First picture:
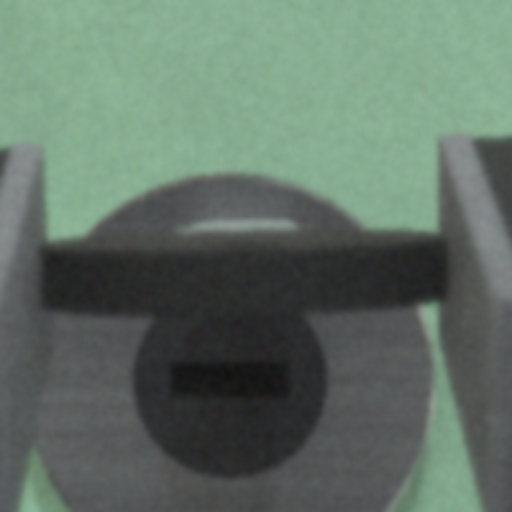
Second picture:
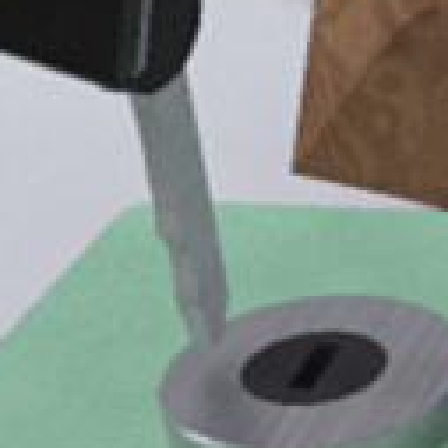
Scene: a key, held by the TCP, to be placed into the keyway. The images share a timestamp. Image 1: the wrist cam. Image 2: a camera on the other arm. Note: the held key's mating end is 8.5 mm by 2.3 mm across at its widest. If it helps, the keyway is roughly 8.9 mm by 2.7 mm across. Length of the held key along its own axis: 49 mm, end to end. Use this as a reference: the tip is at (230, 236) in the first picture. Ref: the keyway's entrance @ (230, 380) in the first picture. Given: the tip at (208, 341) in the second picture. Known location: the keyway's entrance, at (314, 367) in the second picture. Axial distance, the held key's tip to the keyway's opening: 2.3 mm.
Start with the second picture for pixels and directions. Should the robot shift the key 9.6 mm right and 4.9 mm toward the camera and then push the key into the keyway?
Yes. It's already straight, so go ahead.
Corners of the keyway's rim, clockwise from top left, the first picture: (170, 362), (290, 362), (290, 398), (170, 398)
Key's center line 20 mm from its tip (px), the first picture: (236, 250)
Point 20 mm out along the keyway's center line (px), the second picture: (278, 179)
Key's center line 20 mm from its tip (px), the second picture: (170, 150)
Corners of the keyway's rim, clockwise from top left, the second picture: (317, 344), (342, 345), (311, 391), (285, 389)
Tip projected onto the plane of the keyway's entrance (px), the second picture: (212, 361)
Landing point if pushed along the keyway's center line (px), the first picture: (230, 235)
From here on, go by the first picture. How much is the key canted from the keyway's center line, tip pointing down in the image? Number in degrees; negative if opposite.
-1
